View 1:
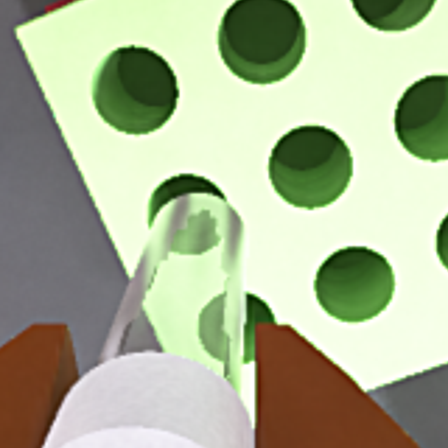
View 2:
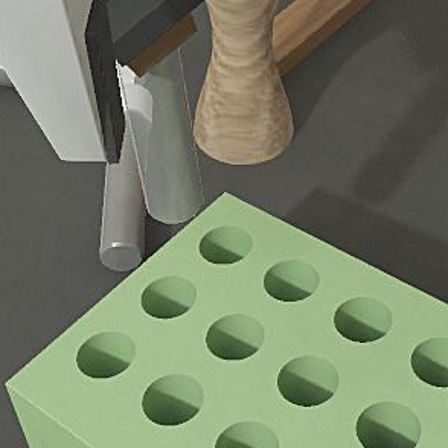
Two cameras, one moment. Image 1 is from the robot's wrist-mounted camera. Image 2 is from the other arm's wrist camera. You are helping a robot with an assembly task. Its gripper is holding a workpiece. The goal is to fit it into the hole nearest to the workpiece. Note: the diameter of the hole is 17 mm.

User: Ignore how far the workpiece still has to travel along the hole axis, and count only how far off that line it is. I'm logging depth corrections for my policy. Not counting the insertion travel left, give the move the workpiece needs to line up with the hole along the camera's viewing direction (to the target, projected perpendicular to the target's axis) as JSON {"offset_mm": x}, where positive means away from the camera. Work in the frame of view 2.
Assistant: {"offset_mm": 3}

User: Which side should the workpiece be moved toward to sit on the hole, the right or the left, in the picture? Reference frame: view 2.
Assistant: left
